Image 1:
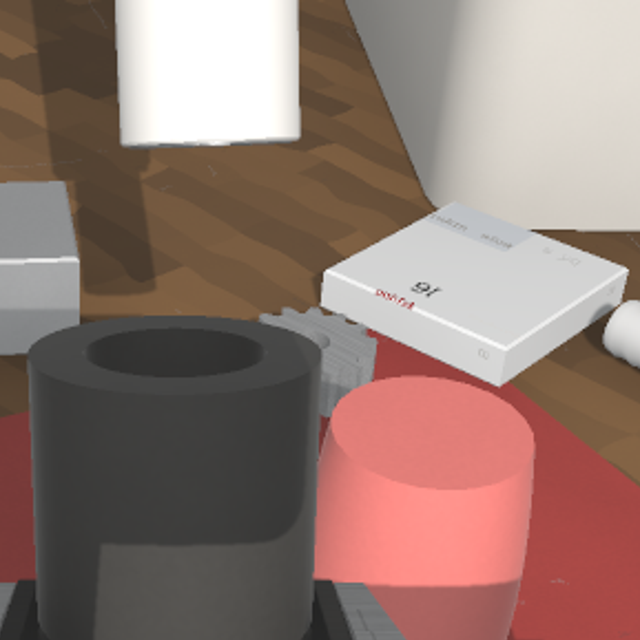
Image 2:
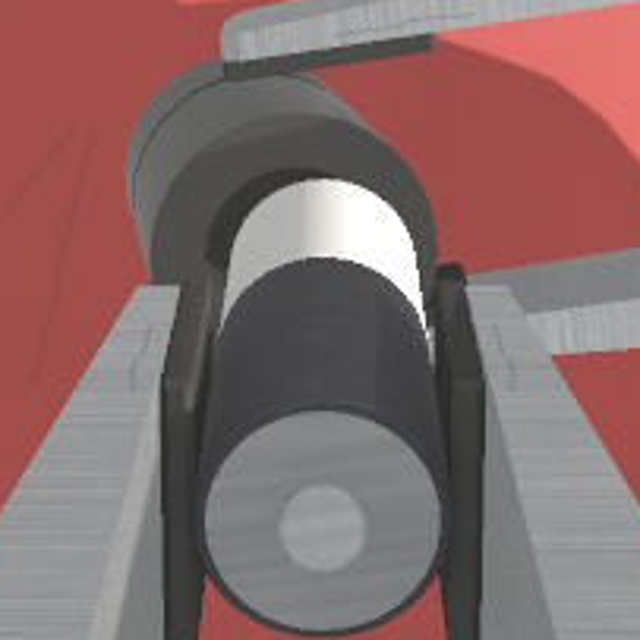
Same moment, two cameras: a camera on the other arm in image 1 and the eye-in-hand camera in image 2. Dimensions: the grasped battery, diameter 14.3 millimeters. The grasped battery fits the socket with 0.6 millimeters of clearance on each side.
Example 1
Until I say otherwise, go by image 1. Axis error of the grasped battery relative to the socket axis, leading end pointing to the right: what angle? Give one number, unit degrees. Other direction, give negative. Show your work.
Leading end at [210, 145]
10 mm back along its center line: [206, 14]
If it were straight, that would be at [211, 13]
The difference has a component of 4.7 px to the left
At about 12.86 px/mm, that's 4.7 / 12.86 = 0.4 mm
Its rear end leans asin(0.4 / 10) = 2° that way, so its leading end points to the right
Answer: 2

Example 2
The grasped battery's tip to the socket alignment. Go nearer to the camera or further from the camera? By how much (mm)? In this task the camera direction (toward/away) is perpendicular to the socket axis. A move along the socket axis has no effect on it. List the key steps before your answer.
Image 1: leading end at [210, 145], socket at [174, 351]
Image 2: leading end at [323, 267], socket at [295, 255]
Let g be the gap along the axis, d the offset away from image 1's camera, and s the offset to the right in image 1
s ≈ 2.8 mm
In image 1 it looks 16.4 mm out along the axis: 0.96 g + 0.27 d = 16.4
In image 2 it looks 1.4 mm across the axis (right is positive): -0.93 d + 0.37 s = 1.4
Solving: g = 17.2 mm, d = -0.4 mm
Answer: further, 0.4 mm

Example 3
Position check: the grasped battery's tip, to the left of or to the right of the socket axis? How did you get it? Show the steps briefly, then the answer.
Leading end at [210, 145], socket at [174, 351]
Gap along the axis ≈ 17.1 mm
Pushed straight in, it lands at [208, 352]
Its miss has a component of 33.7 px to the right
Scale that way ≈ 11.86 px/mm
Offset = 33.7 / 11.86 = 2.8 mm
Answer: right

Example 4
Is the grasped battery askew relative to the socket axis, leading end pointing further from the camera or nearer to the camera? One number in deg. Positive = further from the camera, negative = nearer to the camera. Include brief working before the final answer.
If it were straight, the grasped battery would be seen about 82° from end-on
It's seen about 91° from end-on
Its rear end leans 91 - 82 = 9° further from the camera, so its leading end points nearer to the camera
Answer: -9

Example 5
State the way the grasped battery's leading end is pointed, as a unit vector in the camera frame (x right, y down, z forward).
[0.03, 0.97, 0.24]

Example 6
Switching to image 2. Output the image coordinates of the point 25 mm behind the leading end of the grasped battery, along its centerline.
[322, 372]

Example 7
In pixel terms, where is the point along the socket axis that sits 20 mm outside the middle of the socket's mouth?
[329, 312]

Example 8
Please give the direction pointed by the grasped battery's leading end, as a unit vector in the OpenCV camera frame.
[-0.01, -0.25, 0.97]

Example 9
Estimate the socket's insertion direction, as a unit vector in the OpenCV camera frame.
[-0.16, -0.19, 0.97]

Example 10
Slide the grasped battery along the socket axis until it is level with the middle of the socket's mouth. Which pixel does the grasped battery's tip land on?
[294, 223]

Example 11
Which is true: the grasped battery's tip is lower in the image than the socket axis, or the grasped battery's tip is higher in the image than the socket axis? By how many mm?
higher, 2.9 mm

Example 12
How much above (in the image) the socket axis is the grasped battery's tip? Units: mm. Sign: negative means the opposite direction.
2.9

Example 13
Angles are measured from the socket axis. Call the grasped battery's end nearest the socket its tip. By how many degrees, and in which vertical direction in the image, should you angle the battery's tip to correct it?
3° down

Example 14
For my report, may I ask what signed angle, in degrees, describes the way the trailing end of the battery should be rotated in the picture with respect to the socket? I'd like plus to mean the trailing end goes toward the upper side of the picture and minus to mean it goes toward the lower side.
+3°
